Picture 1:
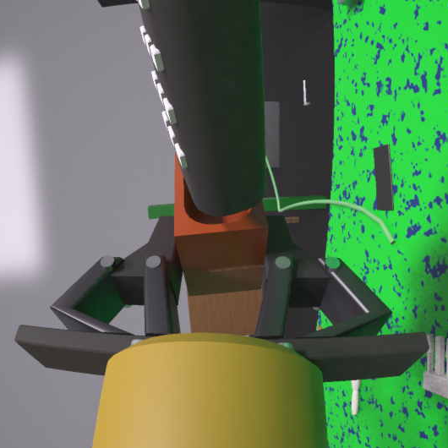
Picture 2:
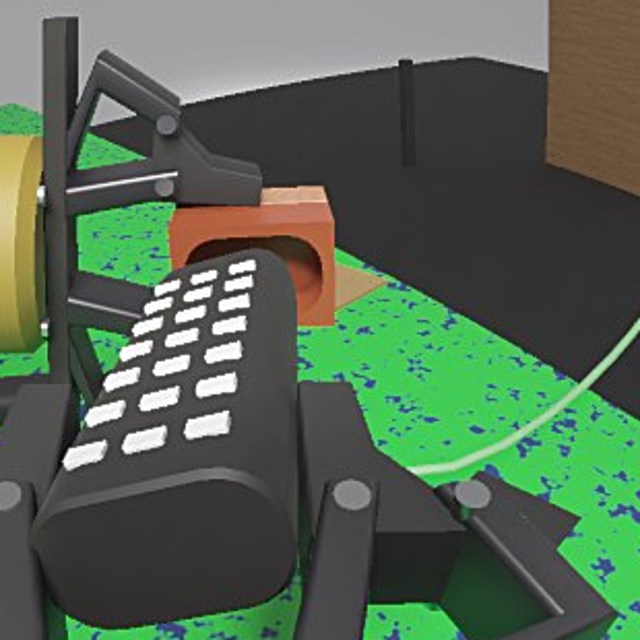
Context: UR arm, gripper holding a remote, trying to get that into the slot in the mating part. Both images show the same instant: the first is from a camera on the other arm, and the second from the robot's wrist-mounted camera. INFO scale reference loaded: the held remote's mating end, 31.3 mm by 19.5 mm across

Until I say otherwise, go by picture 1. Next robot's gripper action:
Swing the remote's back end 4 degrees right and 2 degrees away from the camera, pivoting on its tip. Twist it 13 degrees clockwise, as seen from its back end. Move the remote 1.4 mm left and 6.3 mm away from the camera. Then slide it straight in.

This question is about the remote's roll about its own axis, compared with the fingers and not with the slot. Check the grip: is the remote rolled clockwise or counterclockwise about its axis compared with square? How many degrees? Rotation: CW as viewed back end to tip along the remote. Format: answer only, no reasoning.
16 degrees counterclockwise
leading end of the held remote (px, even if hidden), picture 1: (220, 175)
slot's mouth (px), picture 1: (216, 185)
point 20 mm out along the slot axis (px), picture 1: (212, 131)
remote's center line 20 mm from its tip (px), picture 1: (211, 115)
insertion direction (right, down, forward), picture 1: [0.02, 0.59, 0.81]
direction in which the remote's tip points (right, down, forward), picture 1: [0.09, 0.55, 0.83]
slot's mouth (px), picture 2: (253, 278)
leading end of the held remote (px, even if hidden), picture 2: (225, 298)
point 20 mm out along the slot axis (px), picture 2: (253, 310)
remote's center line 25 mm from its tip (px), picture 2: (215, 335)
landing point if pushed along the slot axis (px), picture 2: (226, 283)
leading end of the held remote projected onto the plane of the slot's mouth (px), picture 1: (221, 198)
